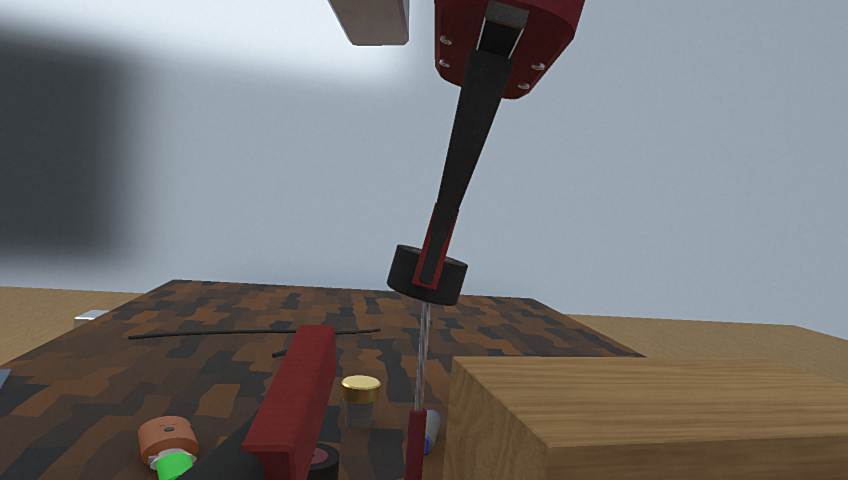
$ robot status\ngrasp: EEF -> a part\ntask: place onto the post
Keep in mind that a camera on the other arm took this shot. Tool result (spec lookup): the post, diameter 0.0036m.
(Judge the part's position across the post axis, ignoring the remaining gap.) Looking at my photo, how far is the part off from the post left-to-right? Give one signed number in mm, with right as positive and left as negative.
-2.6 mm

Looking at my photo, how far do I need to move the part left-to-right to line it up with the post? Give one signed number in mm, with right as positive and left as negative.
+2.6 mm

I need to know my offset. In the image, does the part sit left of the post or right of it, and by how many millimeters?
Left of it, 2.6 mm

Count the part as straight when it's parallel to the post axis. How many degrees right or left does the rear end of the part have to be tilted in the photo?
11.8° left.

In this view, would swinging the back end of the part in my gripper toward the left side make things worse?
No
